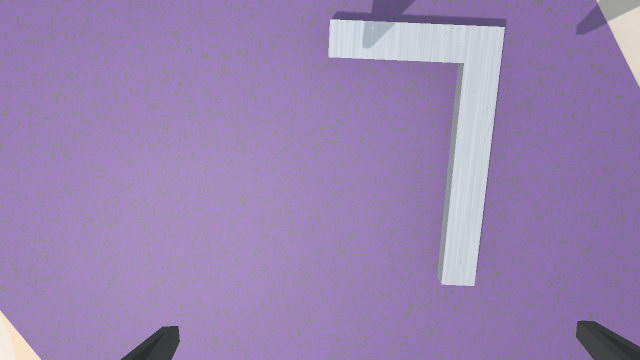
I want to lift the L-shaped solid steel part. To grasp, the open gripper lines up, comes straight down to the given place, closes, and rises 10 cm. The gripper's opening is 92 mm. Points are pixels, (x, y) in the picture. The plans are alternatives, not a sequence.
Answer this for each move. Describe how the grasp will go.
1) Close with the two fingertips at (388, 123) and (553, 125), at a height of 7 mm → It's held firmly, and lifts cleanly.
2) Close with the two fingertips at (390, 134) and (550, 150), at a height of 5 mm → It's held firmly, and lifts cleanly.
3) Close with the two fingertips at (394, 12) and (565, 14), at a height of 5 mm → The fingers miss it, and close on air.
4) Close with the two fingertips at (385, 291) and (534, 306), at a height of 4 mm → The fingers miss it, and close on air.
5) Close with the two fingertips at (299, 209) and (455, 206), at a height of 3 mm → A finger hits the L-shaped solid steel part on the way in.
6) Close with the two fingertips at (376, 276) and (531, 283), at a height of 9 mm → It swings in the fingers, since they grip too far from its center of mass.
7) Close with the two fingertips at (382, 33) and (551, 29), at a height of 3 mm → A finger hits the L-shaped solid steel part on the way in.
